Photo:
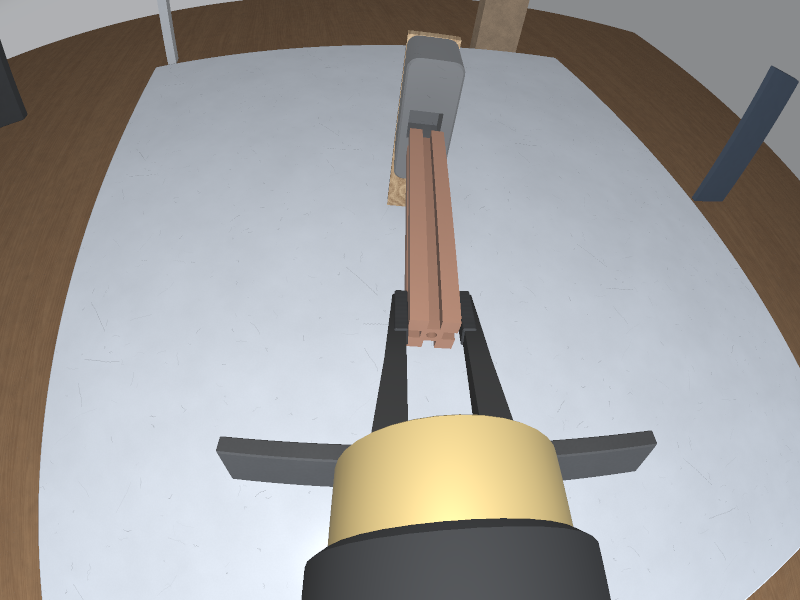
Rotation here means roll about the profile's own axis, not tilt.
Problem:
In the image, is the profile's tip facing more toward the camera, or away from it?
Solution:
Away
